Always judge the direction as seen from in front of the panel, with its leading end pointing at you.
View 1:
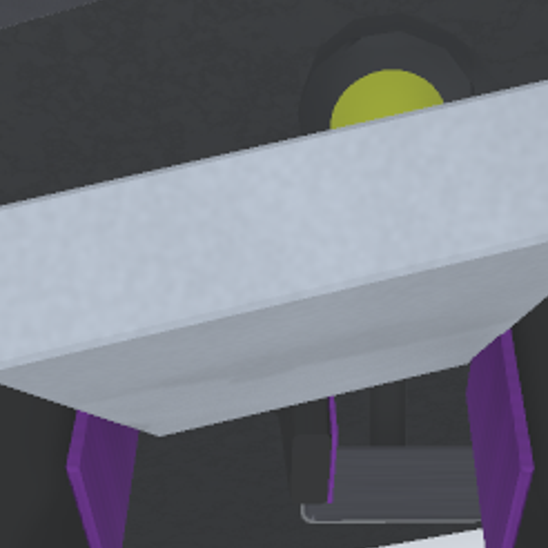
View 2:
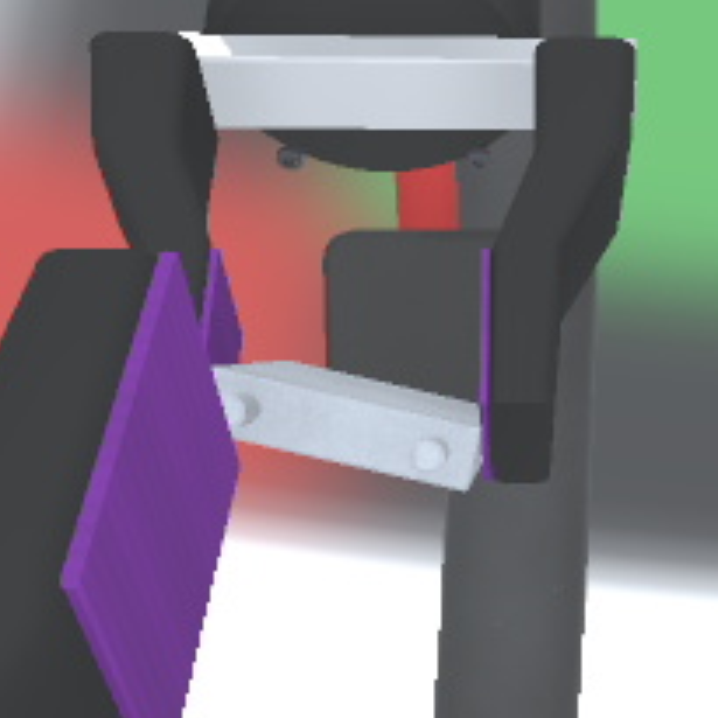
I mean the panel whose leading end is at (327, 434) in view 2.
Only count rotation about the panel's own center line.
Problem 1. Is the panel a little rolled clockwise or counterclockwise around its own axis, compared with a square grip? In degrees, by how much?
13.3° clockwise
